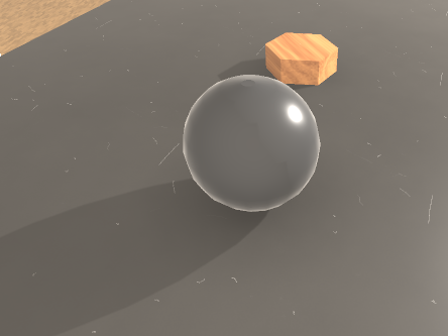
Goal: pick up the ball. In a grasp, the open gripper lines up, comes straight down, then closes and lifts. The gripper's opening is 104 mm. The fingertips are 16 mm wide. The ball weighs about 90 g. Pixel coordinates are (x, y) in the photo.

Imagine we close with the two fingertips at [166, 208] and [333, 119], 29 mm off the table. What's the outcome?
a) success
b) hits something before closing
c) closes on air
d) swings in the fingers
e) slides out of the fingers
a
